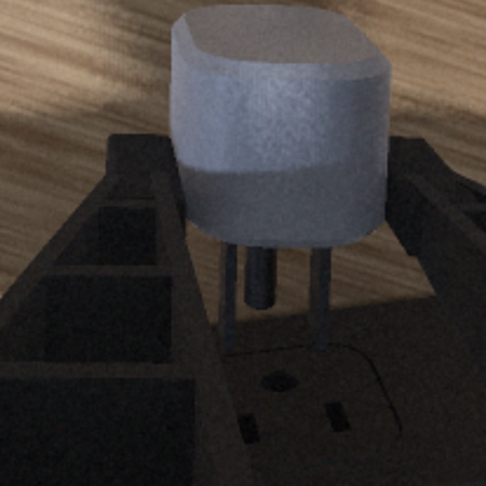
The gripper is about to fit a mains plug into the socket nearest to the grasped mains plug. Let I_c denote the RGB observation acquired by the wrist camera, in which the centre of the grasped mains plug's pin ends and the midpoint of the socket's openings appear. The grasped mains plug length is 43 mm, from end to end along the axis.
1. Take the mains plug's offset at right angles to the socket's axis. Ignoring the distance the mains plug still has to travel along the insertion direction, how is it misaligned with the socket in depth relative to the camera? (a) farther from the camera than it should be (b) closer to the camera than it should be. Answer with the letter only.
b
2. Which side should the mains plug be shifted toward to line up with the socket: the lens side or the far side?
the far side
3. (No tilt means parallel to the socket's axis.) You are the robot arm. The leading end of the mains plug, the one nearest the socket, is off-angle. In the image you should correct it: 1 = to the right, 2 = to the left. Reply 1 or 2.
1
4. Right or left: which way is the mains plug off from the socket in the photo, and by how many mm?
Left, 1 mm
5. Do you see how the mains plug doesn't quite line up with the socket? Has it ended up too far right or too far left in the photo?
It's ended up too far left.
